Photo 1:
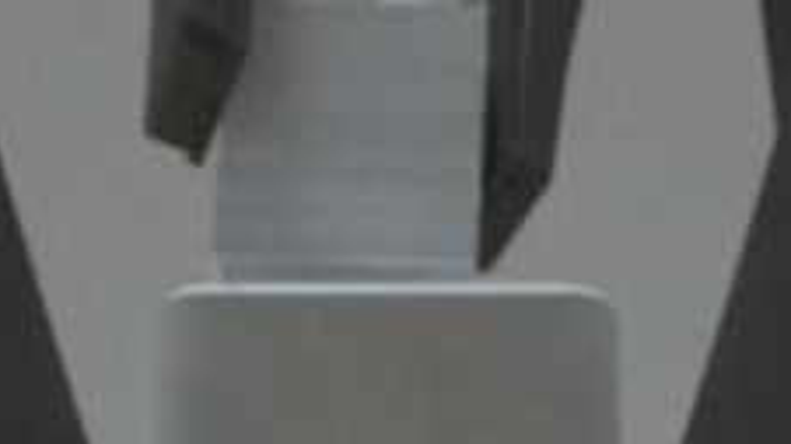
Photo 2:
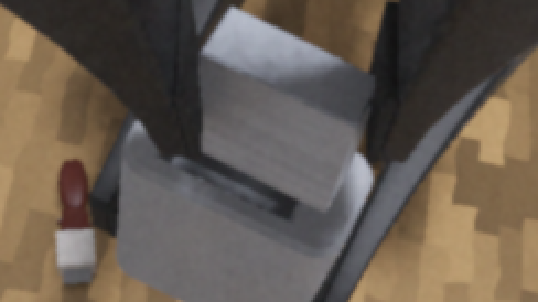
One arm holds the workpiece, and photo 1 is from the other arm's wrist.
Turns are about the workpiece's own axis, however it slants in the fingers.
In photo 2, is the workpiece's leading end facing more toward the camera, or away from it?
away
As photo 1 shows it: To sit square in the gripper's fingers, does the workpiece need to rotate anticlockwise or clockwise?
clockwise
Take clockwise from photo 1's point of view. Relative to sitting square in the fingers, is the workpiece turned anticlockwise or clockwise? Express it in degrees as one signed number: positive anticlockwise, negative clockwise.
25
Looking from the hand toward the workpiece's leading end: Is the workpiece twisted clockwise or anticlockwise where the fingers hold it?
clockwise
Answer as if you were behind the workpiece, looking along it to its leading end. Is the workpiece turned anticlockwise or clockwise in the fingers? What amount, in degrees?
25° clockwise
